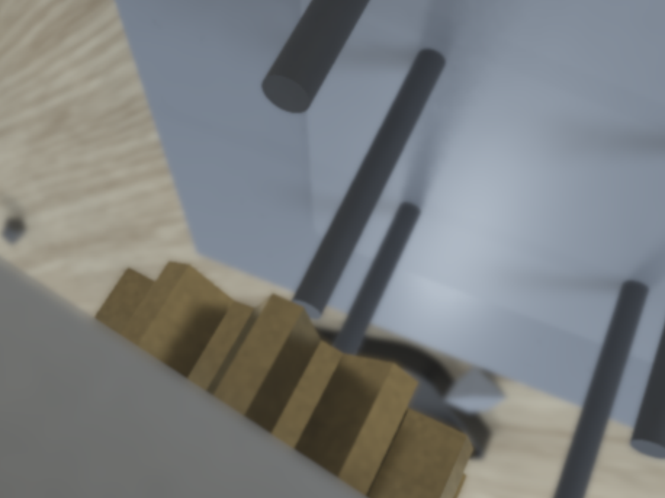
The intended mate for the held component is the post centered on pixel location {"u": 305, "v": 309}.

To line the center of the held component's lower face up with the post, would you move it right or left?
Left
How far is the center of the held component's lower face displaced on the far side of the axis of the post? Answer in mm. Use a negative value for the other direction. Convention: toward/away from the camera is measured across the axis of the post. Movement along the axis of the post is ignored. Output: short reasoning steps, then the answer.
Leading end at (286, 378), post at (305, 309)
Gap along the axis ≈ 24.9 mm
Pushed straight on, it lands at (363, 222)
Its miss has a component of 102.0 px toward the camera
Scale that way ≈ 2.6 px/mm
Offset = 102.0 / 2.6 = 39.2 mm
Answer: -39.2
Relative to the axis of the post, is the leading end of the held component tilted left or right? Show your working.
Leading end at (286, 378)
10 mm back along its center line: (248, 448)
If it were straight, that would be at (251, 449)
The difference has a component of 3.2 px left
At about 8.3 px/mm, that's 3.2 / 8.3 = 0.4 mm
Its tail end leans asin(0.4 / 10) = 2° that way, so its leading end points right
Answer: Right
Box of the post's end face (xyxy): [289, 300, 321, 319]
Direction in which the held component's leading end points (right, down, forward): [0.49, -0.79, 0.38]
